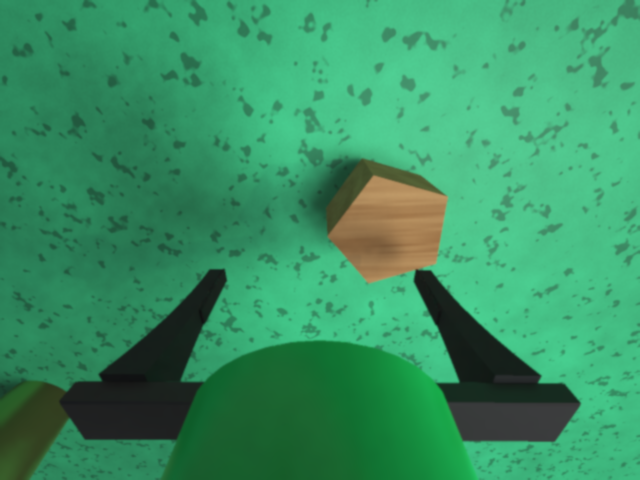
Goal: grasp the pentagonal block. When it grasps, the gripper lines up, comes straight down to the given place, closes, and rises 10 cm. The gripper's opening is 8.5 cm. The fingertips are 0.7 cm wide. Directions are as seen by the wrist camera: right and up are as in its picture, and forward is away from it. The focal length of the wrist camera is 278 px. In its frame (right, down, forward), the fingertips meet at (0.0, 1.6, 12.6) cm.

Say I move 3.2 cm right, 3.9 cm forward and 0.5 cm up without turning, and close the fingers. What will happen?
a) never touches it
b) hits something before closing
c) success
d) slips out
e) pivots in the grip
d

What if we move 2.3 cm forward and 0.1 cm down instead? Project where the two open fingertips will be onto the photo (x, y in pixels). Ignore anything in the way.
(240, 271) and (399, 271)

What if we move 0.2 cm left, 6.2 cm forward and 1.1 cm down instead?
(255, 278) and (380, 279)
